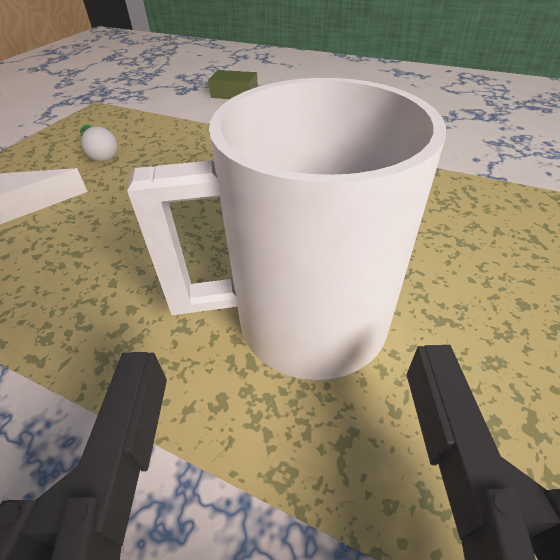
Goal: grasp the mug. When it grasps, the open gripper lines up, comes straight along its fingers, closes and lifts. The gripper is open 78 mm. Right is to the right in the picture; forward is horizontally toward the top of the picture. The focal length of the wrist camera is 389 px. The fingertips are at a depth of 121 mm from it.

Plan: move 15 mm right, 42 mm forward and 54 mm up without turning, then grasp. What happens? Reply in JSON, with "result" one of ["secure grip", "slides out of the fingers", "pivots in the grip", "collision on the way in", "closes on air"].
{"result": "secure grip"}

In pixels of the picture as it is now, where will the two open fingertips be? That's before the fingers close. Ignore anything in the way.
(197, 138) and (470, 130)

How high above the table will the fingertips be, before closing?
96 mm
